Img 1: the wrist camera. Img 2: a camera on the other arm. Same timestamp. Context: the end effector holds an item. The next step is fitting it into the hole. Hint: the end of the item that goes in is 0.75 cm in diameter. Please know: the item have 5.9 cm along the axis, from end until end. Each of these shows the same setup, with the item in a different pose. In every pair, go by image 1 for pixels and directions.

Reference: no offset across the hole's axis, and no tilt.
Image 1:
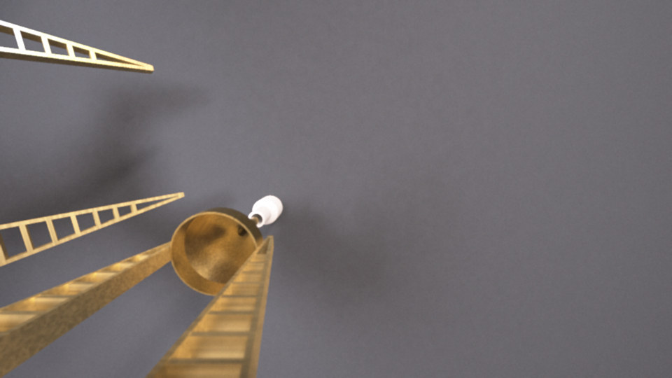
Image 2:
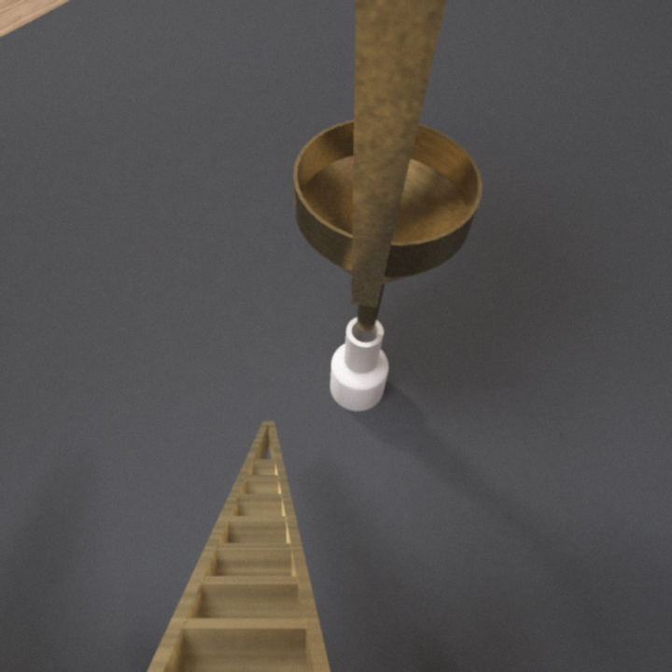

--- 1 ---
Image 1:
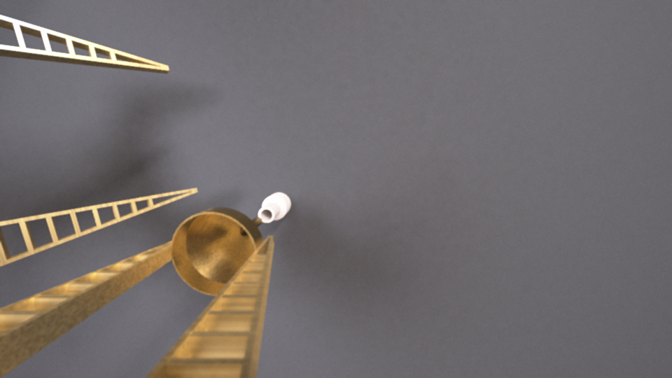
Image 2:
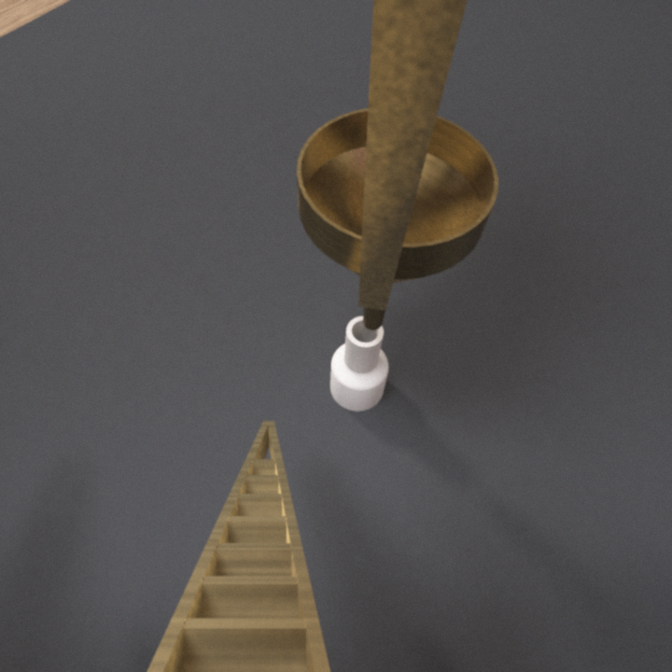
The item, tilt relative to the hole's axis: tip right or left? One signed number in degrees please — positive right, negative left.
1.7
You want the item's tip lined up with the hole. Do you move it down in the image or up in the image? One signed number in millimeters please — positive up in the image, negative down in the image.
1.9
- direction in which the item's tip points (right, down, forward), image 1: [0.05, -0.16, 0.99]
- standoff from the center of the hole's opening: 10.1 mm

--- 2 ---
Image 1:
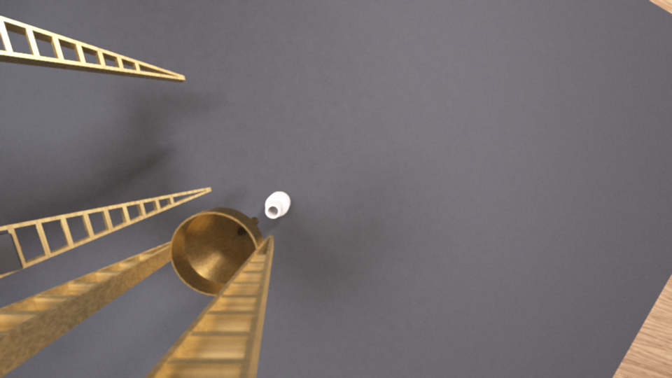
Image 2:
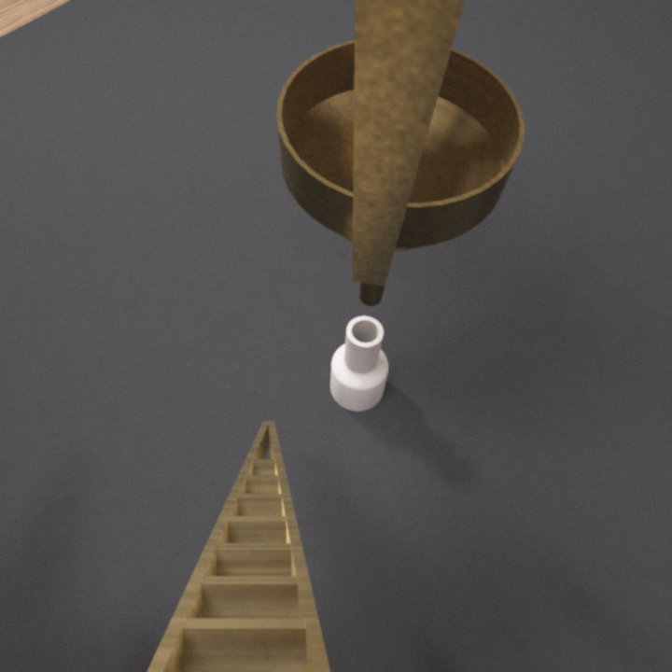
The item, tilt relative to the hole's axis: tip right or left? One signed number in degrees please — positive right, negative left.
4.9
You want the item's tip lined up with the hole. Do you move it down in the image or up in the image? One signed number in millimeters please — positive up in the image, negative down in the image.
0.3
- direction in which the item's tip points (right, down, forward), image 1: [0.00, -0.16, 0.99]
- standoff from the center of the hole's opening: 29.0 mm
